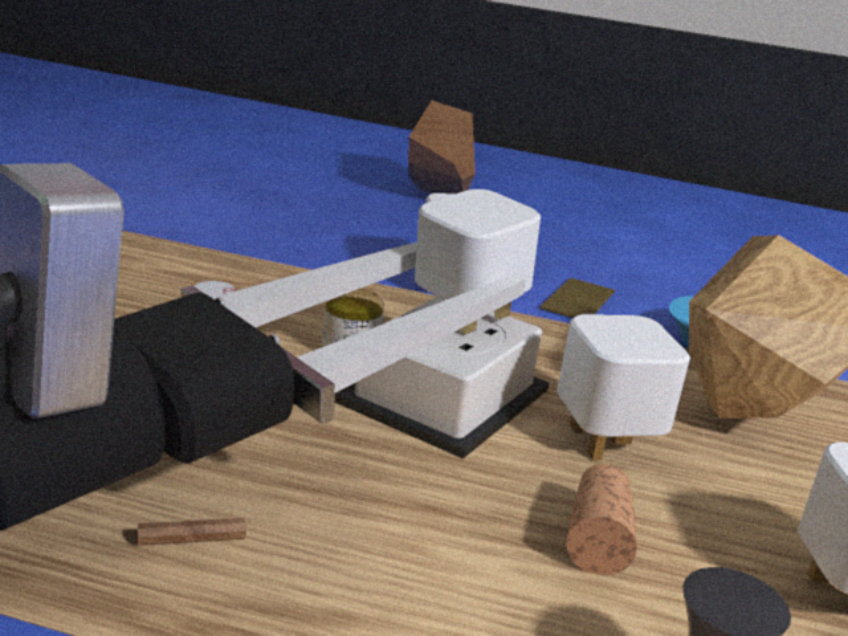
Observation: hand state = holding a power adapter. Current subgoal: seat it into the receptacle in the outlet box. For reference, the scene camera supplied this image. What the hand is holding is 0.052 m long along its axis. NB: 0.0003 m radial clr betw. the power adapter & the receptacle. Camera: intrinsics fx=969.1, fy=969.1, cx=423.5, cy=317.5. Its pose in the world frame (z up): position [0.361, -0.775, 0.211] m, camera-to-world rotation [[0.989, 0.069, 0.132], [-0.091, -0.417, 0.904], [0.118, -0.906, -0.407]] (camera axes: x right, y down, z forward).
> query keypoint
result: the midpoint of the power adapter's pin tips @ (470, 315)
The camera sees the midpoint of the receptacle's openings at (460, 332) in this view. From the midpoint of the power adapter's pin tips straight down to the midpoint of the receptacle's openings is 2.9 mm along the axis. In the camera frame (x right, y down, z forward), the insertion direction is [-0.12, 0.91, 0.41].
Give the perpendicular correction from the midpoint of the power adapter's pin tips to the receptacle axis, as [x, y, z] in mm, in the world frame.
[-5.7, -12.2, 0.0]
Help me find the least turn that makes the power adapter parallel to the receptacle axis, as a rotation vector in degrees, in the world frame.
[-5, 4, 0]
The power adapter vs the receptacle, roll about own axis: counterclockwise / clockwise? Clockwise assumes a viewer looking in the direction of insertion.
clockwise
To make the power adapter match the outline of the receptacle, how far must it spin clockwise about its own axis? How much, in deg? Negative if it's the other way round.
-14.0
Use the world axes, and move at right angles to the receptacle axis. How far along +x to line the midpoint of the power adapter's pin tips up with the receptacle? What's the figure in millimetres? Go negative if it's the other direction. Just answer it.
-5.7
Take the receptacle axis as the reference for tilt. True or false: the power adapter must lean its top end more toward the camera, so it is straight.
False
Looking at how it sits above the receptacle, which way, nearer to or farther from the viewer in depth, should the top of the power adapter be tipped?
Away from the viewer
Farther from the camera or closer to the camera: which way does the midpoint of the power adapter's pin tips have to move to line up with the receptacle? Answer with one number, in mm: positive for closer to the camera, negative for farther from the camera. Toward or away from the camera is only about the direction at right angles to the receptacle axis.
13.1
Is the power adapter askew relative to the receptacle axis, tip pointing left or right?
right
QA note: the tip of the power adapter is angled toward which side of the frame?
Right
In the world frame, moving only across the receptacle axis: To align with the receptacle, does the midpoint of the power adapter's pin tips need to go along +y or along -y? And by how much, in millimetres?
-y, 12.2 mm
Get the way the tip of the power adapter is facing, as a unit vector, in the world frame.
[0.07, 0.08, -0.99]
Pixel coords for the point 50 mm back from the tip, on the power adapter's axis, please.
(479, 213)
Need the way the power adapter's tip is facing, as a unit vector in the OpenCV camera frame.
[-0.06, 0.87, 0.49]
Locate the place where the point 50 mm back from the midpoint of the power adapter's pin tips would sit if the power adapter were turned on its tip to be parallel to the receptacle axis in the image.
(485, 211)
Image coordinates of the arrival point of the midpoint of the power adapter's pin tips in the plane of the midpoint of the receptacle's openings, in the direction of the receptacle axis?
(469, 321)
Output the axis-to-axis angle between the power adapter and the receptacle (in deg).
6.0°
